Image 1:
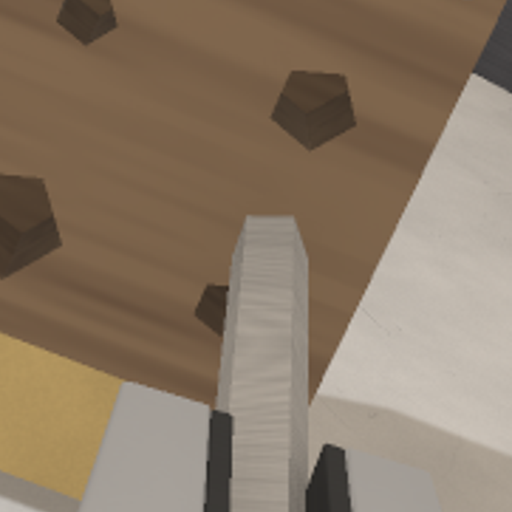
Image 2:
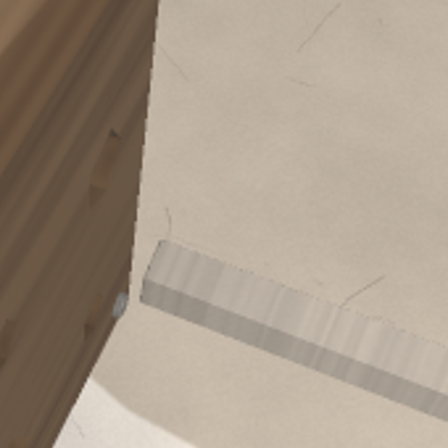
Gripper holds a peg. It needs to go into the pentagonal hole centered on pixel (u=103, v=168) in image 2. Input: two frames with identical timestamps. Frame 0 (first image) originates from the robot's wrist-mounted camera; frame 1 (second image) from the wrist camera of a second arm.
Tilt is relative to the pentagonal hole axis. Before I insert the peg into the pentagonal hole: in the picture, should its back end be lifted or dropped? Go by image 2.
Lifted
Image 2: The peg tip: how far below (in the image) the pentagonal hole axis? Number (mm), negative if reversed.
10.2
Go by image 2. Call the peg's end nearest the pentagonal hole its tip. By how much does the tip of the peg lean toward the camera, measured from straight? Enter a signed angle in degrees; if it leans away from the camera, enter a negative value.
3°
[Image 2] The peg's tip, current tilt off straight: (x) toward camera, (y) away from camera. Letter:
x
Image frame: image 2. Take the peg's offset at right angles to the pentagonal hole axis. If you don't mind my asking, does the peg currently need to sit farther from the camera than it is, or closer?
closer
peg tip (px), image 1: (270, 244)
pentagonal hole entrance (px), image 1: (314, 108)
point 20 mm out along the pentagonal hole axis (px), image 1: (320, 157)
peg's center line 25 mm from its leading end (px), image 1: (264, 340)
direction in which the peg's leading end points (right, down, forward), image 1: [0.03, -0.35, 0.93]
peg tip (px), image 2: (151, 267)
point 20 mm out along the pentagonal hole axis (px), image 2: (253, 216)
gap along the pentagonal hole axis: 7.6 mm
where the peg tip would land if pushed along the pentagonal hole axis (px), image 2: (100, 250)
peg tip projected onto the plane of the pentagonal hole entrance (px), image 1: (269, 223)
